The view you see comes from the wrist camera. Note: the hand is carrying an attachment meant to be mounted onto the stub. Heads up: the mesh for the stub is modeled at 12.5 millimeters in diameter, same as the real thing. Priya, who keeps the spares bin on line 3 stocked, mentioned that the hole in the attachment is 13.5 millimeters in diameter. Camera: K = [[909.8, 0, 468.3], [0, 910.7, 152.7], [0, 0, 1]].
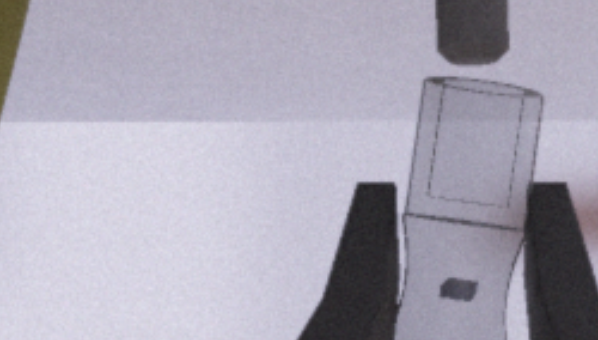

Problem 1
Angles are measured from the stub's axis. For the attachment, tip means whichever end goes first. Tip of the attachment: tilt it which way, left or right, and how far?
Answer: 10° to the left
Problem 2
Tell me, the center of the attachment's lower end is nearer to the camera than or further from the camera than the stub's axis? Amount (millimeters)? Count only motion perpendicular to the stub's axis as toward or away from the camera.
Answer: Hard to tell from this view: probably between 13 mm nearer and 3 mm nearer. A closer look or another angle would help.
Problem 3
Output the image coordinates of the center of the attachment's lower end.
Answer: (483, 87)
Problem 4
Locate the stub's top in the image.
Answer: (473, 61)
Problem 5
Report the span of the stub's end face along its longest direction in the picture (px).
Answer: 49 px
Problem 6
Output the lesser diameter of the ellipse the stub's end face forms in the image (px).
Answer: 9 px
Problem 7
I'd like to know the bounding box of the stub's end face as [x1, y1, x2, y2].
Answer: [448, 57, 498, 65]
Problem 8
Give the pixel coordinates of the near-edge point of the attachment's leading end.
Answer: (483, 79)
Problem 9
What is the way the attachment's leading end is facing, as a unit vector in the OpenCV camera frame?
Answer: [0.14, -0.99, 0.04]
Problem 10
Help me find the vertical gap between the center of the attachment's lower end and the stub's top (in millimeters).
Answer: 6 mm
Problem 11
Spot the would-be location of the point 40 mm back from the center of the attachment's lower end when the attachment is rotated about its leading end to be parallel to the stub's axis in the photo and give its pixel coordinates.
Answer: (492, 334)
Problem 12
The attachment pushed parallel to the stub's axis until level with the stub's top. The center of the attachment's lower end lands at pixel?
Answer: (482, 53)
